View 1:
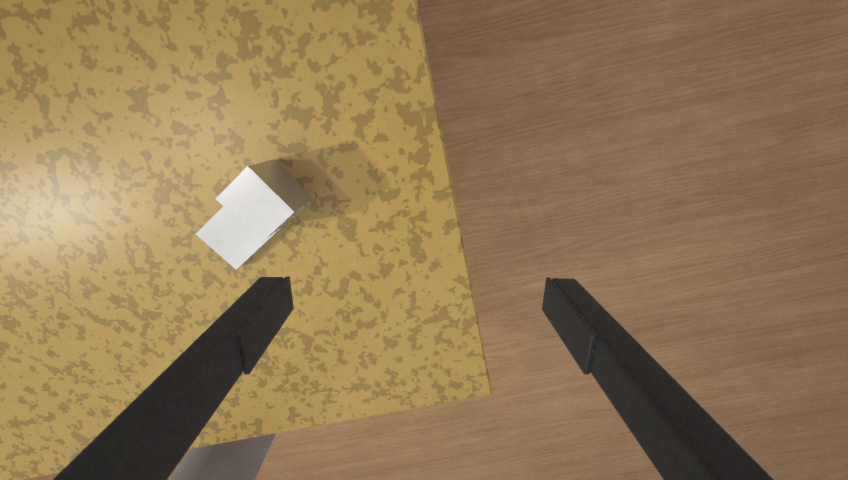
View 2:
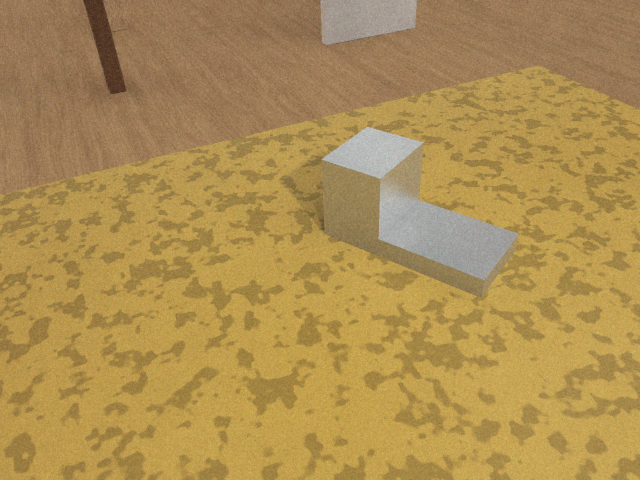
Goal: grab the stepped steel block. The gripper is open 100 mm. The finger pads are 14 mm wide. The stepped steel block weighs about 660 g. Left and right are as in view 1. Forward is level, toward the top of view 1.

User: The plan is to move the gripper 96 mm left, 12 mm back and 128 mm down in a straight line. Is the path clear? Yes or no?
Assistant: Yes
